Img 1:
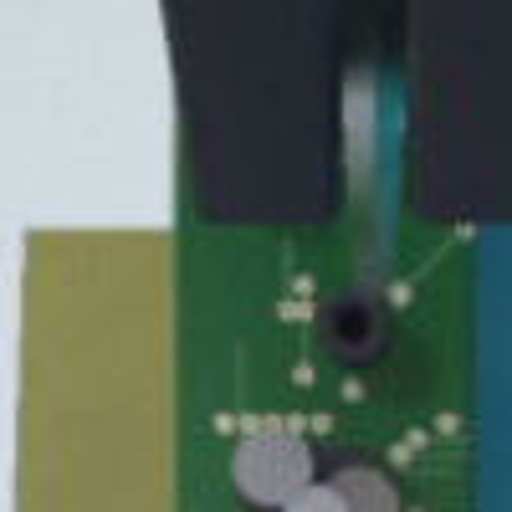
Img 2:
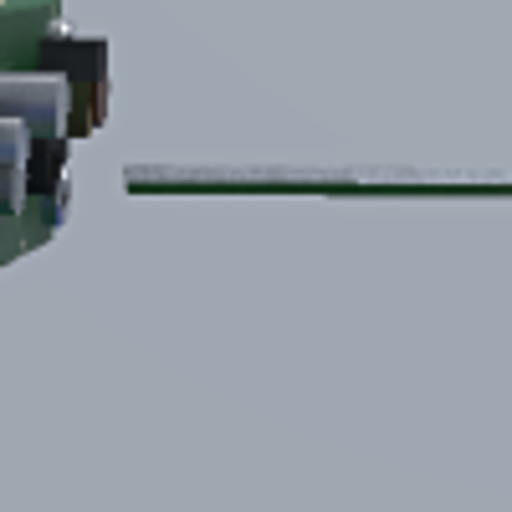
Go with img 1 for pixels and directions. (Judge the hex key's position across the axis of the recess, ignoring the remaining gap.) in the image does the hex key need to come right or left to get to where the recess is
left

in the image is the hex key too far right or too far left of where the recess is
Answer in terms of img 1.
too far right

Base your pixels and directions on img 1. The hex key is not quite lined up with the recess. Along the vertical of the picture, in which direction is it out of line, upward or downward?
Upward

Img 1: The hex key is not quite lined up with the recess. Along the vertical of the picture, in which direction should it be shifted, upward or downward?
Downward

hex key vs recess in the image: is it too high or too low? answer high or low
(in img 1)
high
